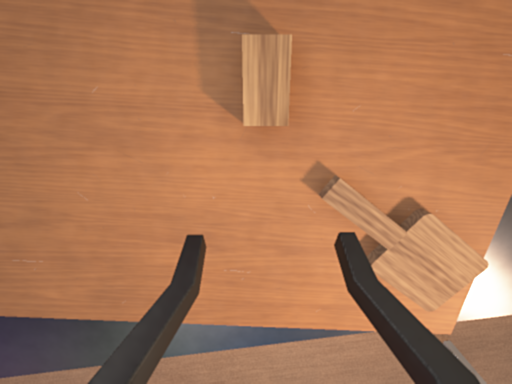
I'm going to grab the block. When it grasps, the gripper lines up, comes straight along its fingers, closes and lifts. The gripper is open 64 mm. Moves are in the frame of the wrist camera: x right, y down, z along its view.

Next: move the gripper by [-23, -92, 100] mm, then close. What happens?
A finger hits the block on the way in.

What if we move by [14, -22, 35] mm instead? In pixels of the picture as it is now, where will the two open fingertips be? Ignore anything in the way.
[238, 194] and [338, 193]

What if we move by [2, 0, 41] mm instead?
[221, 228] and [318, 227]
